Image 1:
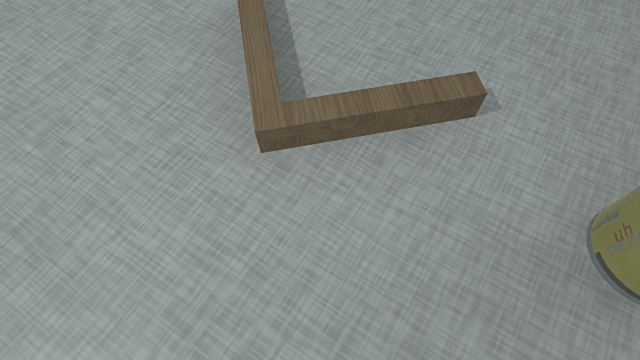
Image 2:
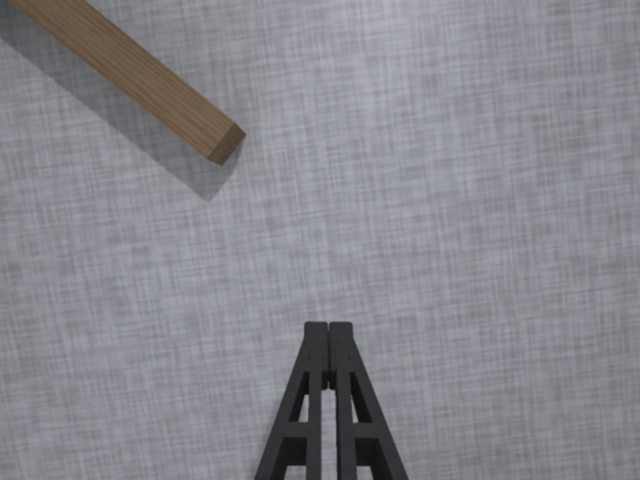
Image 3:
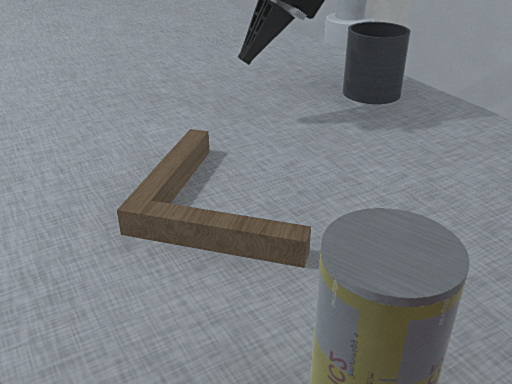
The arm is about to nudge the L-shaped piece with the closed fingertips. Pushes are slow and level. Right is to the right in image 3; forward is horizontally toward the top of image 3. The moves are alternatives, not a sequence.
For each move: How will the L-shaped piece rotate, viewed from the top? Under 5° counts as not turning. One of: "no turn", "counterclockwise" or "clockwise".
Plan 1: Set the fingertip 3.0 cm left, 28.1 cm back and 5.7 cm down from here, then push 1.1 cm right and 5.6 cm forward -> counterclockwise
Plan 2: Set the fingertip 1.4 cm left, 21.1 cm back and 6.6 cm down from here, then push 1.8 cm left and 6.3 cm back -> clockwise
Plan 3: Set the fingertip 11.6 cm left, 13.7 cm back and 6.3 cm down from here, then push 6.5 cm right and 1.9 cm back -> clockwise
